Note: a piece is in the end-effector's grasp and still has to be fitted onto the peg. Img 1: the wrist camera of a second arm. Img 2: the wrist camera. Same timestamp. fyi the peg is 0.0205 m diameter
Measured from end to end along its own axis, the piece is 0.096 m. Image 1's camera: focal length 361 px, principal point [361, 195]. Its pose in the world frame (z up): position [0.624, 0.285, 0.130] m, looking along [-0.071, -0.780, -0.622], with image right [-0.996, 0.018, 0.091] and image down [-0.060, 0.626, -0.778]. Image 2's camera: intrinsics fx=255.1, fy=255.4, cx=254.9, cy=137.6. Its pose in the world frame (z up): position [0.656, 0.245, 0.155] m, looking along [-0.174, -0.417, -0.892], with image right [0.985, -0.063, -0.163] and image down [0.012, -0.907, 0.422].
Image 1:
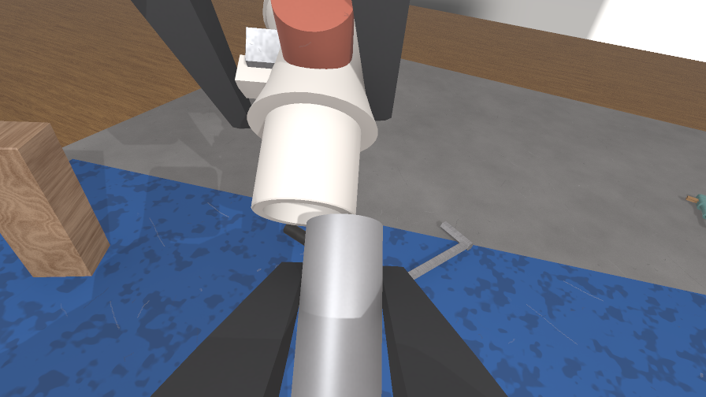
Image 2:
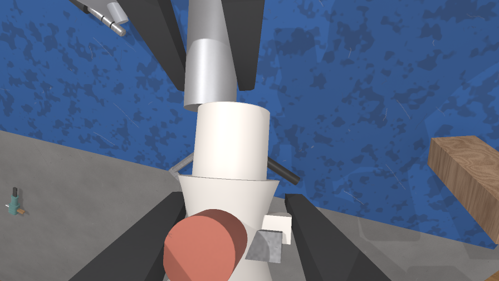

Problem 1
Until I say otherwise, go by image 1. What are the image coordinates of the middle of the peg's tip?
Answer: [344, 225]
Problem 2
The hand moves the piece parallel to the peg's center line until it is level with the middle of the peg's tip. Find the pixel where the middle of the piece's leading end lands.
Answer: [303, 220]
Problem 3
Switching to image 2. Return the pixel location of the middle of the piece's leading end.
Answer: [234, 111]
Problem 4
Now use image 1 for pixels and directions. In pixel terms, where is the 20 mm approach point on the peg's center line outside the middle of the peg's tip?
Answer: [347, 159]
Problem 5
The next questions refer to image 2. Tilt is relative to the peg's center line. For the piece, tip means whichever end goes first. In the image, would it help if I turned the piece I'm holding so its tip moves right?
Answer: No
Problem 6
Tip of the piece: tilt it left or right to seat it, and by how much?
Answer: Left by 2°
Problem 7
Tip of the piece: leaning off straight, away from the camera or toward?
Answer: Away
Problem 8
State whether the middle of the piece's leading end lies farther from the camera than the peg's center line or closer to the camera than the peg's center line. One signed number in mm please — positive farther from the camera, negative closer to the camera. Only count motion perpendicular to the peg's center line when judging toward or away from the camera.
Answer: -6.4
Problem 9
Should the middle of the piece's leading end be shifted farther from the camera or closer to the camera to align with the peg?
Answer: Farther
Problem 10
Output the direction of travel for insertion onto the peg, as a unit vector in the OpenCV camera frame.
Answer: [0.03, -1.00, 0.08]
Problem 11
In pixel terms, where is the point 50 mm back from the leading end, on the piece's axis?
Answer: [224, 249]
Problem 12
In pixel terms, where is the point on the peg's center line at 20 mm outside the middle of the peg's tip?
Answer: [208, 159]
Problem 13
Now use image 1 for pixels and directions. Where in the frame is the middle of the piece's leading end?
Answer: [304, 214]
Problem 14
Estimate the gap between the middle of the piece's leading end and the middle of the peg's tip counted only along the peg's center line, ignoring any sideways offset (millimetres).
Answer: 1.4 mm
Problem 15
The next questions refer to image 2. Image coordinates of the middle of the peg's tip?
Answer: [210, 109]
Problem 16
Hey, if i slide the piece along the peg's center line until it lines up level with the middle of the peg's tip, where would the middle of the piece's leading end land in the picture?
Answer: [234, 107]
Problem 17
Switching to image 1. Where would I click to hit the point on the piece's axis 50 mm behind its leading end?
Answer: [322, 56]
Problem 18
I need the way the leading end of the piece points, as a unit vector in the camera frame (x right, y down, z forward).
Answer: [-0.06, 0.95, -0.32]
